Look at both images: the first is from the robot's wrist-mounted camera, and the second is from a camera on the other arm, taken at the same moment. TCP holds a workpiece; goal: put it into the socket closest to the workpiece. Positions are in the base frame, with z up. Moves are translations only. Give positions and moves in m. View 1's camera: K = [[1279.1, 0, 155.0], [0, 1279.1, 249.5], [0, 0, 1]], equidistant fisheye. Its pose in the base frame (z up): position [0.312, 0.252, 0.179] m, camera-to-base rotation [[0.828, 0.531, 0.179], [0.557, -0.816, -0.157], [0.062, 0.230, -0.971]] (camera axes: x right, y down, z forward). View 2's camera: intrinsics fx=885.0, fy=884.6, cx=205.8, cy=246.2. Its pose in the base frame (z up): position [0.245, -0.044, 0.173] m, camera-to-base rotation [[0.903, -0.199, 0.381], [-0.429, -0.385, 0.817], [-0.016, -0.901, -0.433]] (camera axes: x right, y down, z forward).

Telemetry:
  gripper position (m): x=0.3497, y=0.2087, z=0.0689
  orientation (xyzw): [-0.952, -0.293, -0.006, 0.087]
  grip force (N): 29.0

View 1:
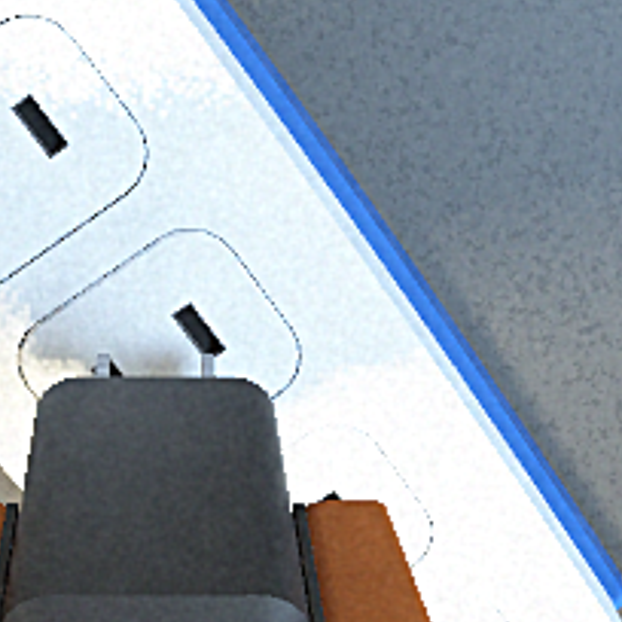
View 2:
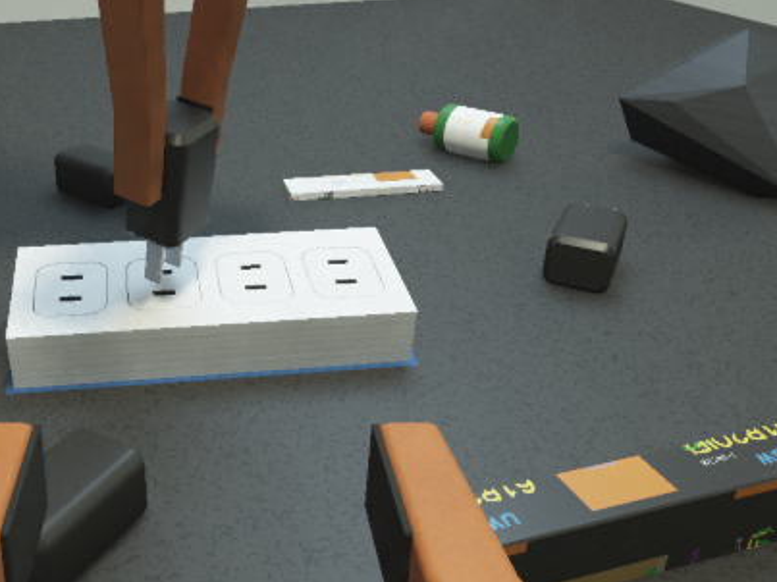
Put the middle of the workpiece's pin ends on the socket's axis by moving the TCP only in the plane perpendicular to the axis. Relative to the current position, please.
x=0.0000, y=0.0003, z=0.0000
